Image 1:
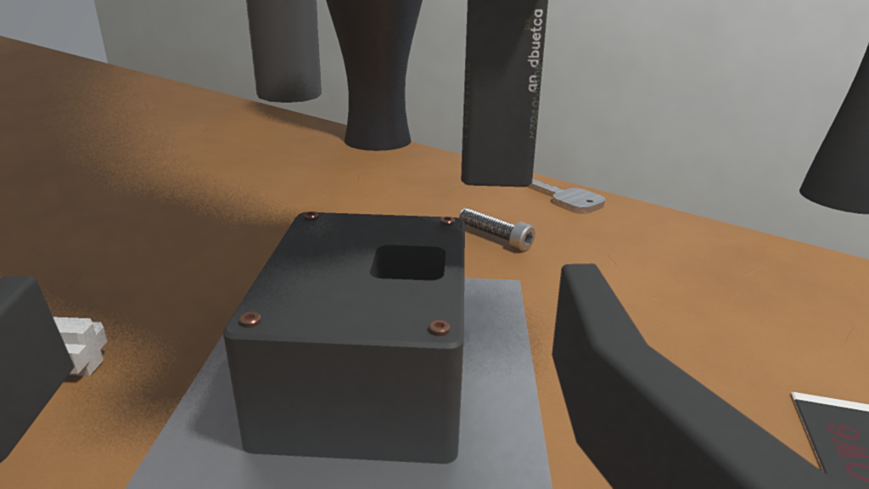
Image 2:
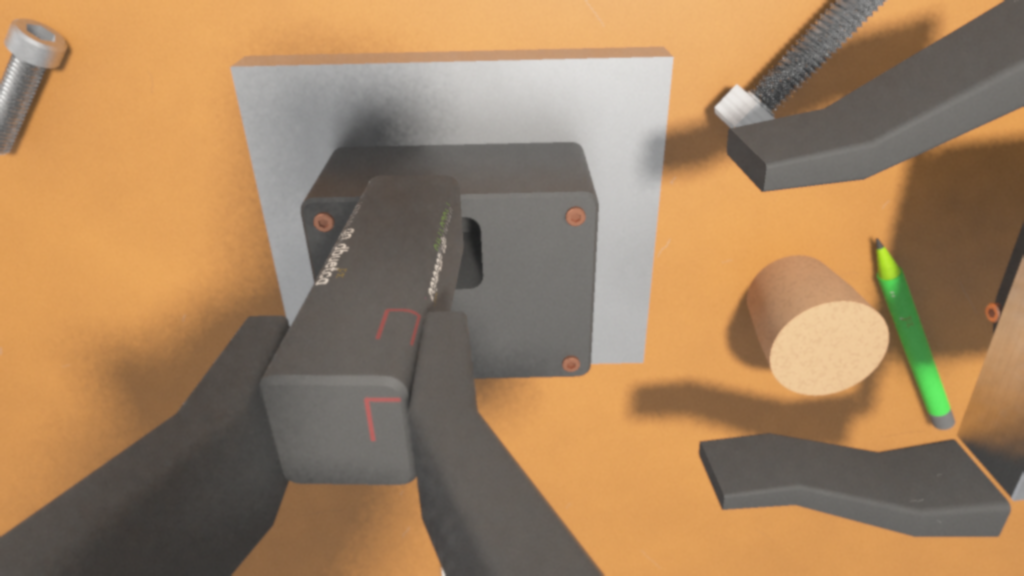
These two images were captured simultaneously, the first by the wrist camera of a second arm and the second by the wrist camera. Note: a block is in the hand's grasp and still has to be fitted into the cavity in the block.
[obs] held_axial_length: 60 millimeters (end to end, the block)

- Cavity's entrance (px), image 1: (409,261)
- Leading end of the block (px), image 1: (495,176)
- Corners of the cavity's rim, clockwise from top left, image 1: (378,244), (446,247), (443,281), (367,278)
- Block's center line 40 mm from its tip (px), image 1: (505,5)
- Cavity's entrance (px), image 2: (441,254)
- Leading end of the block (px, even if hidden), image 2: (417,216)
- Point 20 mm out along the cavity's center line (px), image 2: (434,299)
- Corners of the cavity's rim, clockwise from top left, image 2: (396,218), (480,216), (483,288), (404,290)
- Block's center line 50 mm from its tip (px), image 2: (358,381)
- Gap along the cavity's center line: 25 mm
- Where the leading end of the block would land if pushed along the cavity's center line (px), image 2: (429,168)
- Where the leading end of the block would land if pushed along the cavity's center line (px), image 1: (489,262)
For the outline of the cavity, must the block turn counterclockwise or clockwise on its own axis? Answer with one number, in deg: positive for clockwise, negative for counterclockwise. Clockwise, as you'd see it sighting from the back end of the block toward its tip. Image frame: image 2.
0
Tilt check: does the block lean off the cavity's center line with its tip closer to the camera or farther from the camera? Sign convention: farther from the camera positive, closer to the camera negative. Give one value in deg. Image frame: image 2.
-1
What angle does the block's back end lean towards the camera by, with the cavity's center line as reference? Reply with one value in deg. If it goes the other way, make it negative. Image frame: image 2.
-1
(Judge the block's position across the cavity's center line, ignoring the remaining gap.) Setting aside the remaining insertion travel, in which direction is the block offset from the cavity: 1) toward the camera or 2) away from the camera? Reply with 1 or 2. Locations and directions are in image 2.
1
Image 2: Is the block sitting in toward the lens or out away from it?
in
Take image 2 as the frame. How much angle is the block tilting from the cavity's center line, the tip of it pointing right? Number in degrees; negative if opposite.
3
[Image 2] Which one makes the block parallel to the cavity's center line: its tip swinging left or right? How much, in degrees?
Left, 3°
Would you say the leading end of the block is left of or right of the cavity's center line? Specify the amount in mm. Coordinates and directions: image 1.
Right, 22 mm
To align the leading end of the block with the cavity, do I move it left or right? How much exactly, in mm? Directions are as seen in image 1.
Left, 22 mm
